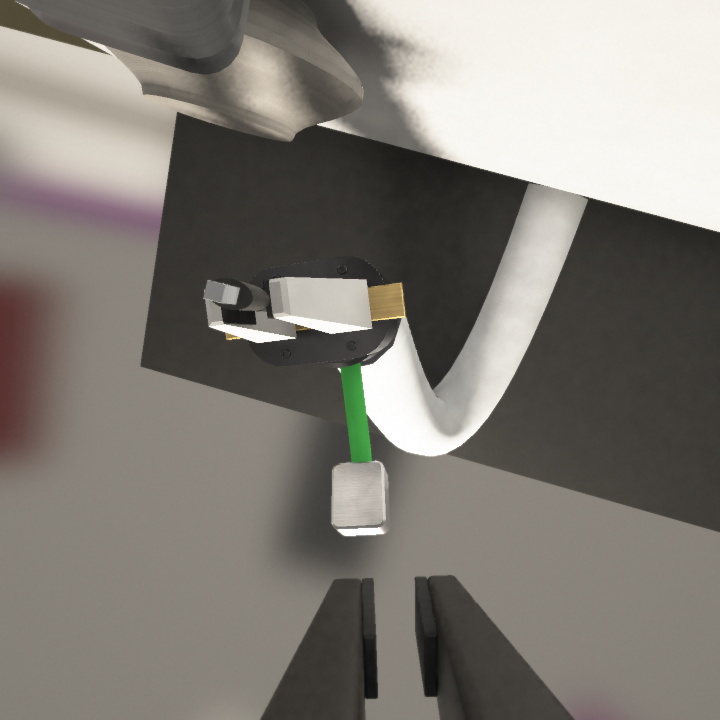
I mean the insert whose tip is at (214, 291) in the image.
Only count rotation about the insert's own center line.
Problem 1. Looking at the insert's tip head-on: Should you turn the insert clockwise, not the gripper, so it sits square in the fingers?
no
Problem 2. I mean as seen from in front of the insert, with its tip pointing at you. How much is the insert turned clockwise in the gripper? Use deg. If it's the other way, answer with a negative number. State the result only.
22
